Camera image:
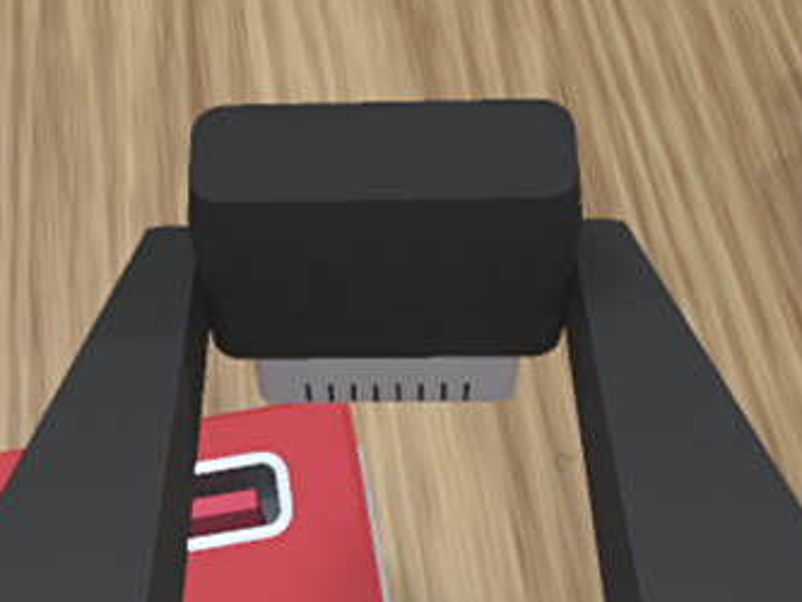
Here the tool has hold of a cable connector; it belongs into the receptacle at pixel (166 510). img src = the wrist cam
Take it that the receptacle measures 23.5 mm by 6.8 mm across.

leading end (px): (386, 371)
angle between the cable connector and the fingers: 73°
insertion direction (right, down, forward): [0.11, 0.58, 0.81]
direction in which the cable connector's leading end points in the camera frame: [0.06, 0.61, 0.79]
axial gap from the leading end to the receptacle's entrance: 24 mm
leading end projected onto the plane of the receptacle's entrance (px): (399, 465)

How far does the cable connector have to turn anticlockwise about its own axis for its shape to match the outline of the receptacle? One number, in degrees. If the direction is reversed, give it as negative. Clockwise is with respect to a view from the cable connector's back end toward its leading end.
9

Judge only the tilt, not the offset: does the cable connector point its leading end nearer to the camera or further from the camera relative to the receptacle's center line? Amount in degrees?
nearer, 1°

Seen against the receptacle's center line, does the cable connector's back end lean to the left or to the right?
right

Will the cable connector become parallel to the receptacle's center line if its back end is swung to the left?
yes
